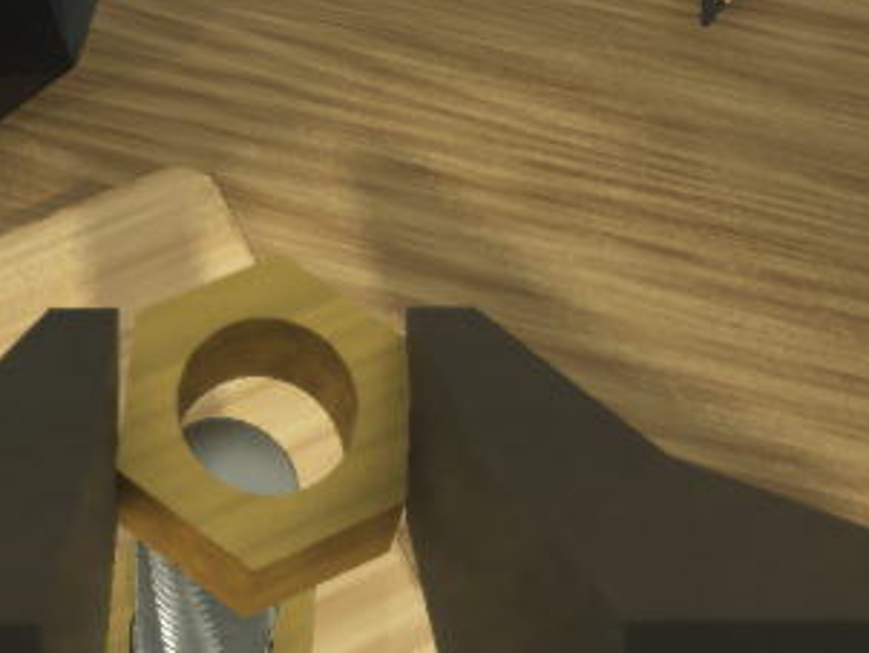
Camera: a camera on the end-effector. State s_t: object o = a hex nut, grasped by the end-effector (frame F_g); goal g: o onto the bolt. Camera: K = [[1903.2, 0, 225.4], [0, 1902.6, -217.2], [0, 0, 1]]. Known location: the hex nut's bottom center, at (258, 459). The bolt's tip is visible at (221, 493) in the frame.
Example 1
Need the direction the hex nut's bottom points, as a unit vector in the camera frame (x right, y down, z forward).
[-0.05, 0.65, 0.76]
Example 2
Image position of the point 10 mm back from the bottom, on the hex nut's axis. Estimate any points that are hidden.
(267, 404)
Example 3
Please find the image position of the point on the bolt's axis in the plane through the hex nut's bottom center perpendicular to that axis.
(222, 486)
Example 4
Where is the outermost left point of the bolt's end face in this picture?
(142, 479)
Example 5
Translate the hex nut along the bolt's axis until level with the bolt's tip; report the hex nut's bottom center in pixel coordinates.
(257, 467)
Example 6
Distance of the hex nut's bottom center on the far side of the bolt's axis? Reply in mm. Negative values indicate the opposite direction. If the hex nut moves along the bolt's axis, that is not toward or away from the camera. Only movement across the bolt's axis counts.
+2.3
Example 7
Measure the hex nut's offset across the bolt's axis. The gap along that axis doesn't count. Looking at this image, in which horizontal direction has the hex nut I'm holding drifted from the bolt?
To the right.
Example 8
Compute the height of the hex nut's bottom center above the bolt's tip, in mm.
1.4
